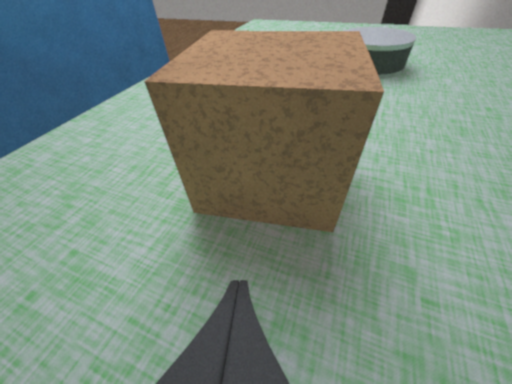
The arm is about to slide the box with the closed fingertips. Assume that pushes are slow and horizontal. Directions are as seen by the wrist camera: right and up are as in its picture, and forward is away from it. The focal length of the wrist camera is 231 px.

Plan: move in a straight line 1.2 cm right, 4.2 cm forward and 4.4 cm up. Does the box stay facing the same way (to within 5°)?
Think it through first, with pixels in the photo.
The push goes from [239, 283] to [265, 182].
In the photo, it goes mostly up.
The center of mass is at [270, 128]. Projected to the push's height, it's at [270, 162].
The push's line passes through the center of mass.
Pushing up, through the center of mass, slides it with almost no turn.
Answer: Yes.

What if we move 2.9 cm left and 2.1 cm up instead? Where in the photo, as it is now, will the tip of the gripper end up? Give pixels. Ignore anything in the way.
[169, 234]

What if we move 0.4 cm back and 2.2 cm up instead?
[238, 233]

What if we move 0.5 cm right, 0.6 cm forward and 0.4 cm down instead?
[251, 286]

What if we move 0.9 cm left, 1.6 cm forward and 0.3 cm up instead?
[222, 265]

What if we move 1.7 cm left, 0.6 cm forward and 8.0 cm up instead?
[201, 100]
